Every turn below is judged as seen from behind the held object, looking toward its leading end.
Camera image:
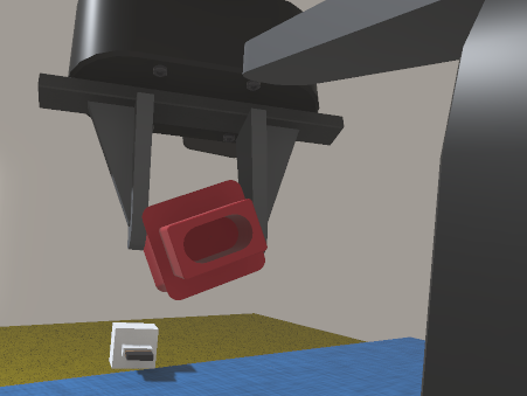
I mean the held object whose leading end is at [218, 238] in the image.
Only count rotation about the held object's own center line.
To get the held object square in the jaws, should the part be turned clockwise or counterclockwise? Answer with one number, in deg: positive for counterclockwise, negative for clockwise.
23.8
